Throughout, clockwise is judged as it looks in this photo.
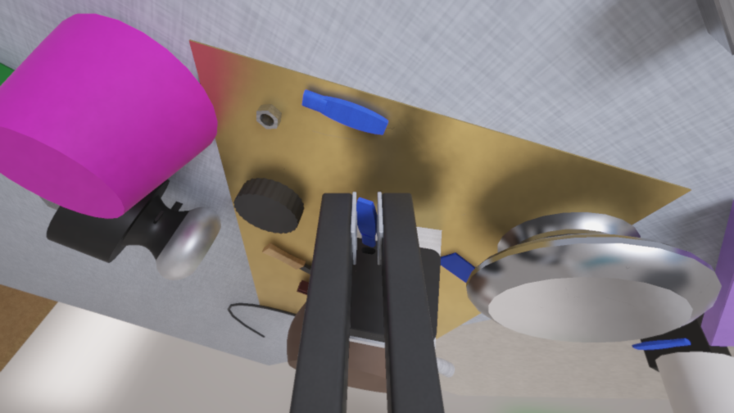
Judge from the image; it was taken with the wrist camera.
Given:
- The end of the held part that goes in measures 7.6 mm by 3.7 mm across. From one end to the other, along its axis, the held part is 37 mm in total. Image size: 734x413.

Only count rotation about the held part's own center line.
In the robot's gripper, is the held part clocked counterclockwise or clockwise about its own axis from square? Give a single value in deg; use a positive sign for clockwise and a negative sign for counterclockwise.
+25

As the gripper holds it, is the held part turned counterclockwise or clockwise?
Clockwise
